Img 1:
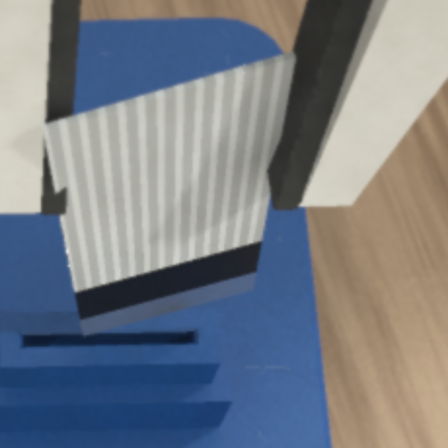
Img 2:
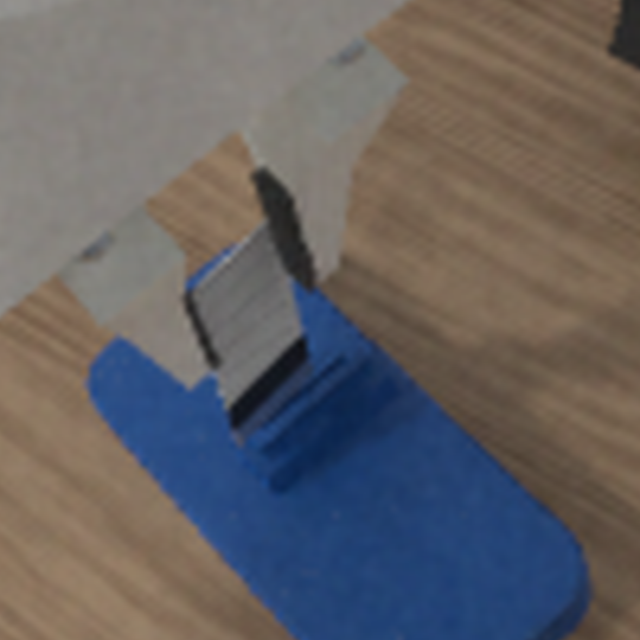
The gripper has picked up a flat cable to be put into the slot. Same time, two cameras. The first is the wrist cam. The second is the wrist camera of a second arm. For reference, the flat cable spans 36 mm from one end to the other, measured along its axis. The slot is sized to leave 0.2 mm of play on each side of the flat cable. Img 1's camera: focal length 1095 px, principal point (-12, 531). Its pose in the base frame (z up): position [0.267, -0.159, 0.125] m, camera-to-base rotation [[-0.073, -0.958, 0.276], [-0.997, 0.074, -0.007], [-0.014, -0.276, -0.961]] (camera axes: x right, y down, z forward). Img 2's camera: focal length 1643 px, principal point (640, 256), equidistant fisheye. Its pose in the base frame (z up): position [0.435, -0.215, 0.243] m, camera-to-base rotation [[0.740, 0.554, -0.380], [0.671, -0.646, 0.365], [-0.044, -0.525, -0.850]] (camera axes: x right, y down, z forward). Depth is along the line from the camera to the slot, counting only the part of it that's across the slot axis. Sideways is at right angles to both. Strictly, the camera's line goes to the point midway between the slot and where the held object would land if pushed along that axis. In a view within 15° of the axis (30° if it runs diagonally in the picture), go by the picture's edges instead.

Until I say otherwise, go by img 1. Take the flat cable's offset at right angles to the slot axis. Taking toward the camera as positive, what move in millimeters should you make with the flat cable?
2.6 mm
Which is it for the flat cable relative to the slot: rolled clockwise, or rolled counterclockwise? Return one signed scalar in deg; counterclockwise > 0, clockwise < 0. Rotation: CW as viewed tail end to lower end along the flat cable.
11
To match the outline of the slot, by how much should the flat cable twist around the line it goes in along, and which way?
Clockwise, 11°.
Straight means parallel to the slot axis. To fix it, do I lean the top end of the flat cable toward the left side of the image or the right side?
Right side
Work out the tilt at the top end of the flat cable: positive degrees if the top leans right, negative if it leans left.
-7°
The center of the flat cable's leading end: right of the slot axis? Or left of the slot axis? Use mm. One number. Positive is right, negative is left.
4.8
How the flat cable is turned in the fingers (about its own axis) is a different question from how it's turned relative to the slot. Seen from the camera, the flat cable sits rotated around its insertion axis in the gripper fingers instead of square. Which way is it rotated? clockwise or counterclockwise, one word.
counterclockwise
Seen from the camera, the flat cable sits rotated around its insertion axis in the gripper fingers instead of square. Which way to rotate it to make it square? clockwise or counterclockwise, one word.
clockwise
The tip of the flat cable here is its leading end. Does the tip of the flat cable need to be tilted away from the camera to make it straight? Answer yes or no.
no
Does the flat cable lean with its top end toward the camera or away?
toward
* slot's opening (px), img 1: (108, 337)
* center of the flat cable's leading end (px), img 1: (166, 309)
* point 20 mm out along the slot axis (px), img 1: (131, 228)
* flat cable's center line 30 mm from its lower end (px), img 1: (167, 139)
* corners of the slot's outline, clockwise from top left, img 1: (22, 333), (194, 330), (195, 341), (22, 345)
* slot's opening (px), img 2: (302, 390)
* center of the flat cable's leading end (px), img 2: (275, 407)
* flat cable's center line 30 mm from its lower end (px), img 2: (239, 279)
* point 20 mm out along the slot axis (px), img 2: (271, 326)
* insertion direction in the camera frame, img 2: [0.04, 0.52, 0.85]
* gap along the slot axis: 3.4 mm
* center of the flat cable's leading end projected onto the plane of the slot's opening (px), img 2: (281, 417)
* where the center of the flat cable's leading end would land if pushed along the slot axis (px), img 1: (161, 325)
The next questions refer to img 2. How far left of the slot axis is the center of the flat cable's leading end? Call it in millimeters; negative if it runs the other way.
4.8
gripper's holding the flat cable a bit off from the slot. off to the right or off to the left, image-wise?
to the left
